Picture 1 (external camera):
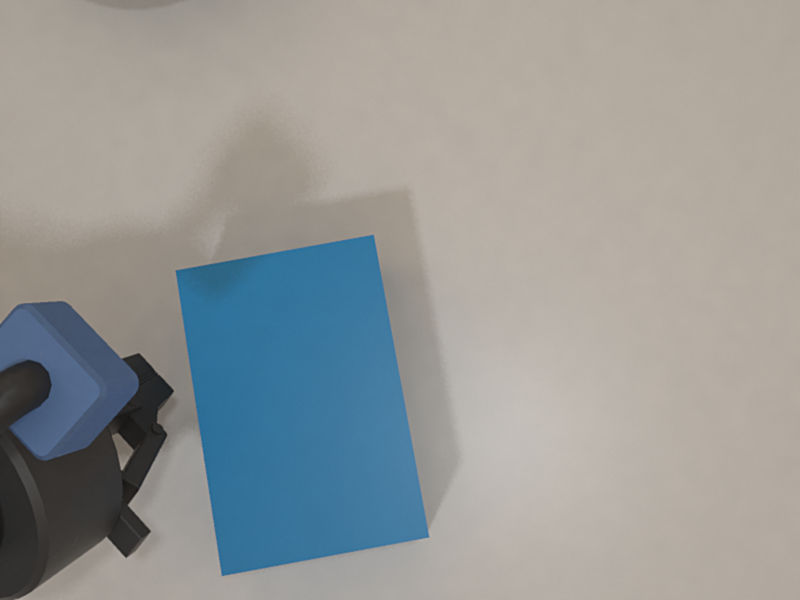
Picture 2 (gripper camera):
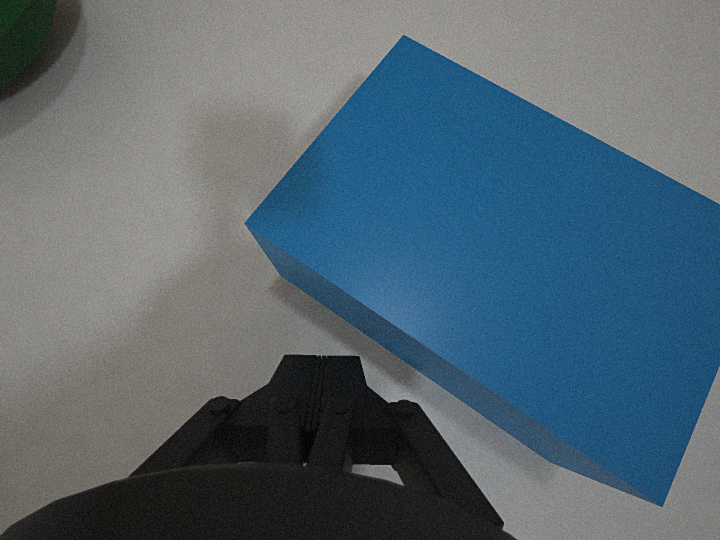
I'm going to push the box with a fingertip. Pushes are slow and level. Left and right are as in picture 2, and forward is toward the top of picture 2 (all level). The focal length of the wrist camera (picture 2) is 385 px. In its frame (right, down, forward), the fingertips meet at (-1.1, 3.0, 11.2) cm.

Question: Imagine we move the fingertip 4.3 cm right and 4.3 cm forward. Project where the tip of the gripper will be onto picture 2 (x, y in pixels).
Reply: (457, 235)

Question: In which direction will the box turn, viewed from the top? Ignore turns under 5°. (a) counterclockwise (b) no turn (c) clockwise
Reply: c
